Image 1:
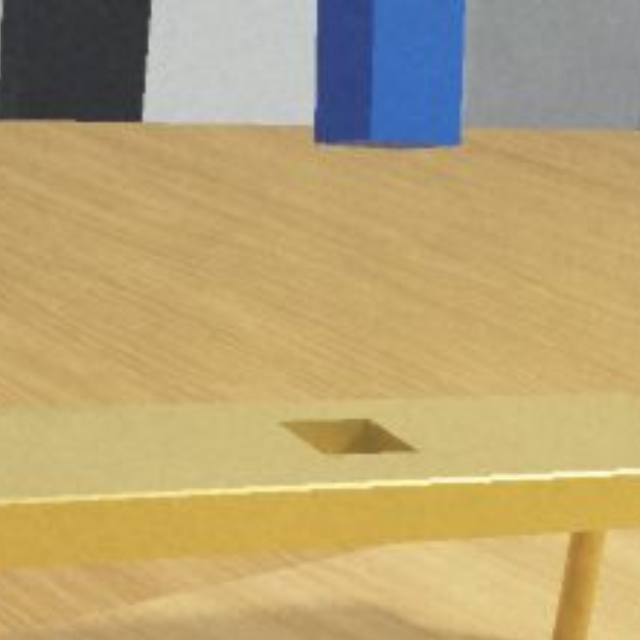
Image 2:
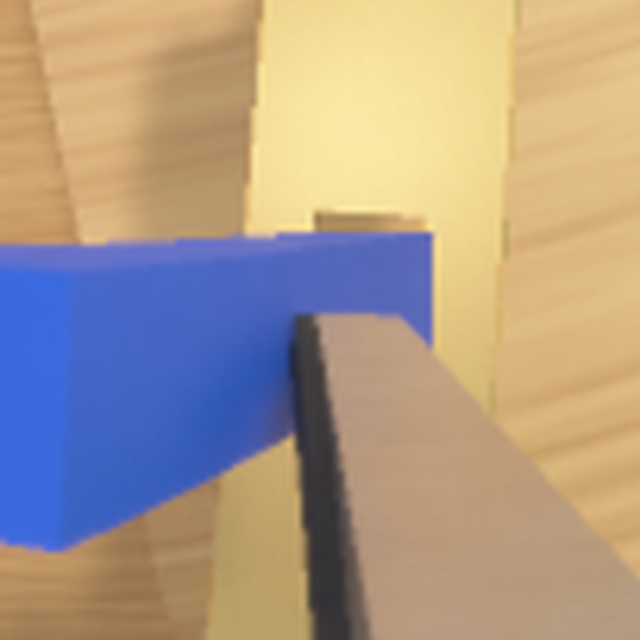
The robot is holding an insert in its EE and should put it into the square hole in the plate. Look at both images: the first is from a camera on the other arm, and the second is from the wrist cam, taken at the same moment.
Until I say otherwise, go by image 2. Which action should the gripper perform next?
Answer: Tilt the insert's rear end 14° to the right and 2° toward the bottom of the picture, pivoting on its tip. Twist it 3° clockwise, as seen from its rear end. Then guide it straight in.
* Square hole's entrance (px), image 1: (347, 436)
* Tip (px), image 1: (386, 144)
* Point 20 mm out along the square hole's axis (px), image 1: (368, 275)
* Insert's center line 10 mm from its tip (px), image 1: (389, 54)
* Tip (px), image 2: (370, 293)
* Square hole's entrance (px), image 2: (364, 266)
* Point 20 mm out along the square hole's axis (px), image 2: (366, 280)
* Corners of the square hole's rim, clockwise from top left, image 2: (314, 210), (423, 215), (415, 321), (306, 315)
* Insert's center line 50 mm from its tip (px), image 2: (189, 342)
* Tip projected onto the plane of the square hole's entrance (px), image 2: (367, 265)
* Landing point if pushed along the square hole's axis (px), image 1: (349, 437)

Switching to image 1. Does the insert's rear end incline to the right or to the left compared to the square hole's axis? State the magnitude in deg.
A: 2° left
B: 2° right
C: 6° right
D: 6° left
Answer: D

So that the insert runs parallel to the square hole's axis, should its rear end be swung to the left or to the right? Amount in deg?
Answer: Right, 6°

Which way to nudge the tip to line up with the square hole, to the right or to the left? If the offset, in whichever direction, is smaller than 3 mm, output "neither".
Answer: neither
